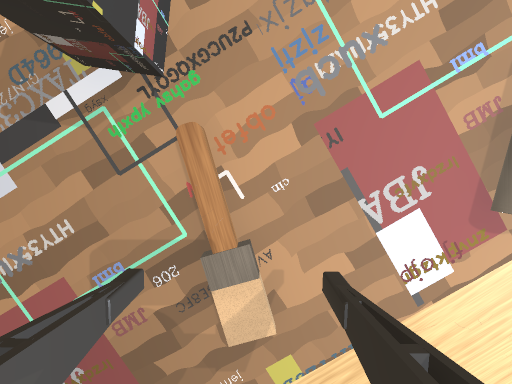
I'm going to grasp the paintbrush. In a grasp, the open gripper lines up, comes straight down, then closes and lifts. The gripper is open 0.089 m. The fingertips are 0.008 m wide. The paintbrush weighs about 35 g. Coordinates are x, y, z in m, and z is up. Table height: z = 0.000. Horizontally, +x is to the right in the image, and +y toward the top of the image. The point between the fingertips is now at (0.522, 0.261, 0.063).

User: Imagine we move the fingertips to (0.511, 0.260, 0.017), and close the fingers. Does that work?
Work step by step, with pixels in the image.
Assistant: Open fingertips: (159, 250) and (288, 252)
Their height above the table: 0.017 m
Way in: clear.
Between the pads: nothing. They close 0.004 m short of it.
Answer: No.

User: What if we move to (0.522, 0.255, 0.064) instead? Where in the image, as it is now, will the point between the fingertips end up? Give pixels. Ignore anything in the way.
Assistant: (233, 292)

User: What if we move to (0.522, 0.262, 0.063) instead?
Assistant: (233, 277)
